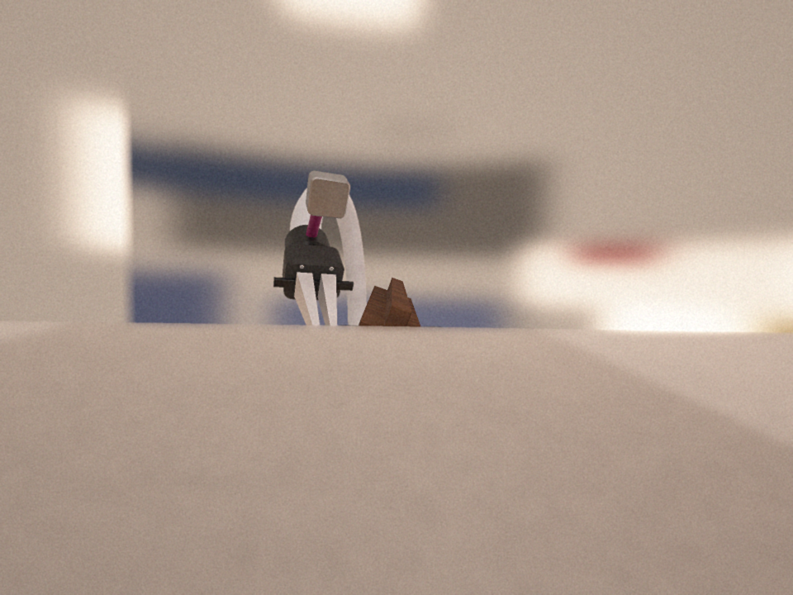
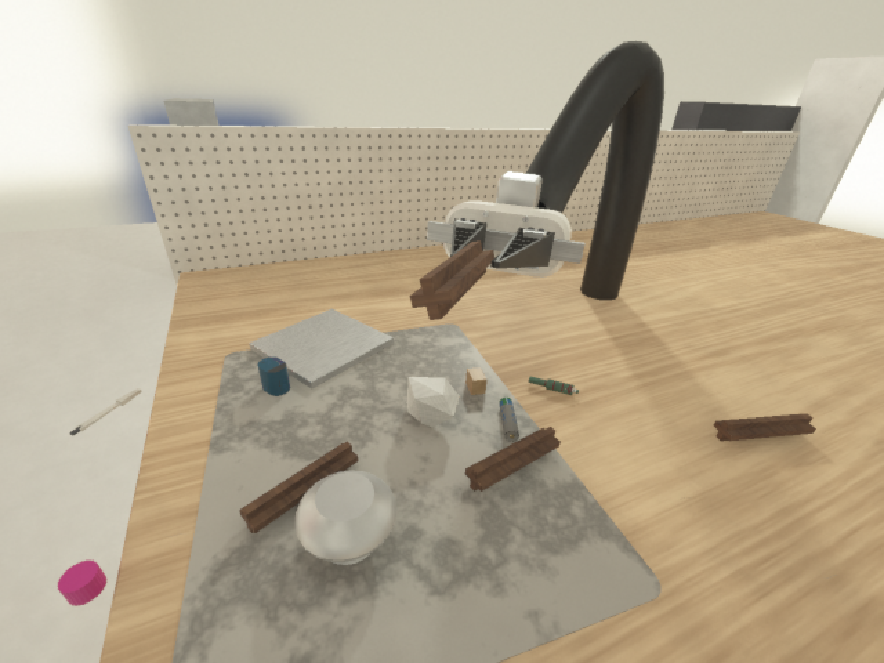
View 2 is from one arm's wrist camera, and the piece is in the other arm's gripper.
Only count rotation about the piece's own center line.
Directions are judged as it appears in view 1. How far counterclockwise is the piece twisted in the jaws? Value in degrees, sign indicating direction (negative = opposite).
-19
